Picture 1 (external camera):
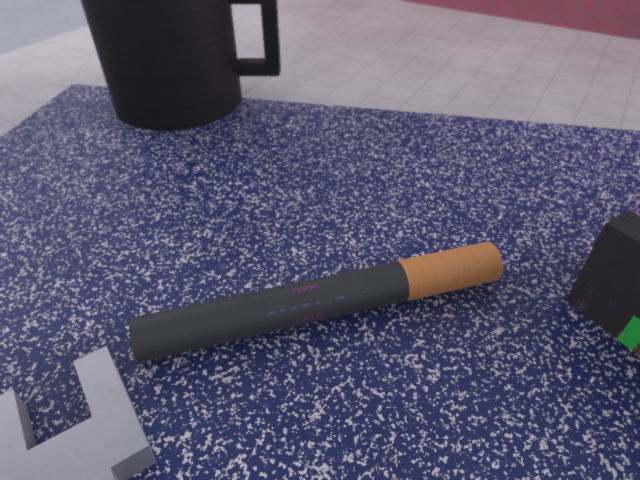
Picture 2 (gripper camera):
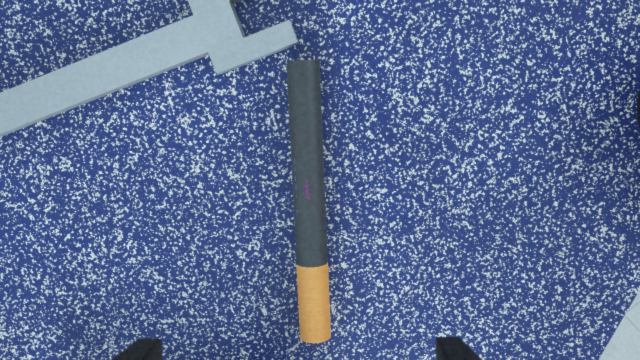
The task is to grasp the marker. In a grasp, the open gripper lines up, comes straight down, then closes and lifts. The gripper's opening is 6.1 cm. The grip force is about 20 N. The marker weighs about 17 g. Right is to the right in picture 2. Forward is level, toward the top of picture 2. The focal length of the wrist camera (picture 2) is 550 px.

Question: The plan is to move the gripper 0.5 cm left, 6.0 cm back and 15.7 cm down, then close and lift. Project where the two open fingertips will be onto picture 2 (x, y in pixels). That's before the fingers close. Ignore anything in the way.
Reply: (253, 313) and (369, 312)

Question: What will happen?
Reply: It's held firmly, and lifts cleanly.

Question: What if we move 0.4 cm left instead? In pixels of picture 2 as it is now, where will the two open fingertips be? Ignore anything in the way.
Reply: (146, 348) and (418, 346)

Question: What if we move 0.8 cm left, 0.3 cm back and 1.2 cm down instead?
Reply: (144, 334) and (391, 333)

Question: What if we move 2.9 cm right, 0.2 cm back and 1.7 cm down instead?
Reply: (294, 324) and (538, 323)
